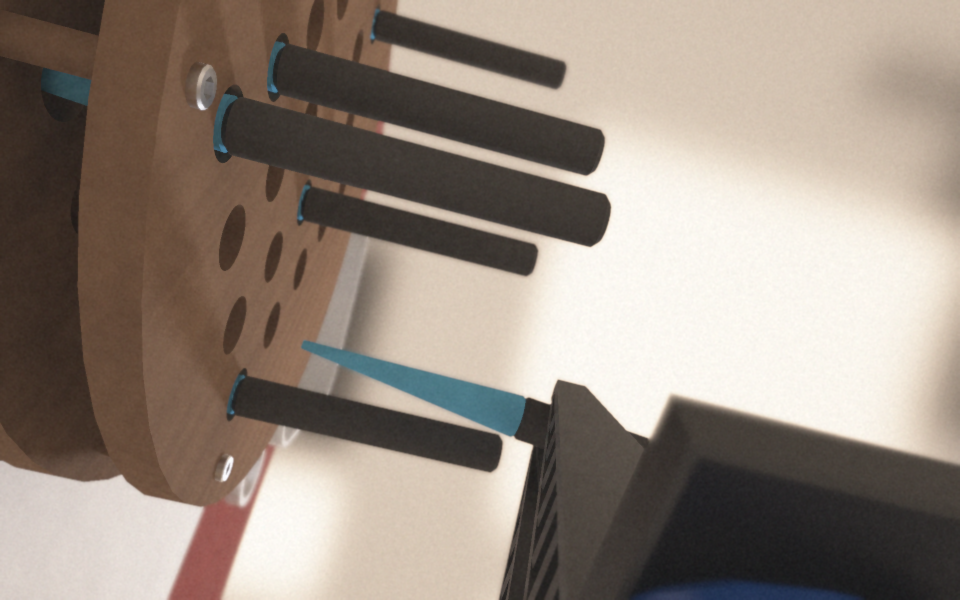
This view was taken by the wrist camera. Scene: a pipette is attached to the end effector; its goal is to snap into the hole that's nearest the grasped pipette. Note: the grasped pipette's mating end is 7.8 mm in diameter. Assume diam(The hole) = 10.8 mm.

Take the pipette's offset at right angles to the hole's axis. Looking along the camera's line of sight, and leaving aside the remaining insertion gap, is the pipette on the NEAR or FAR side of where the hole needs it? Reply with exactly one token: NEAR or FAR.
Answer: NEAR
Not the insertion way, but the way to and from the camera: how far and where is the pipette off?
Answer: 4.7 mm too close to the camera
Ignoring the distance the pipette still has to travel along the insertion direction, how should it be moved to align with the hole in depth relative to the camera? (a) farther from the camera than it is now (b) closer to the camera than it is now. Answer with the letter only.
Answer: a
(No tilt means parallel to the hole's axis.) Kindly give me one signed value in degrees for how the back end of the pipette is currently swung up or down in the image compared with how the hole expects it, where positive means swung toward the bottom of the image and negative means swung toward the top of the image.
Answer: +5°
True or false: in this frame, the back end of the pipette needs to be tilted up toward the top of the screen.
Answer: True
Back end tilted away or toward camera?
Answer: away
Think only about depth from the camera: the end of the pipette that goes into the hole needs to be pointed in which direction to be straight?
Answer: Away from the camera
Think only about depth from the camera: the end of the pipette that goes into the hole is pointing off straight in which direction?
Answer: Toward the camera
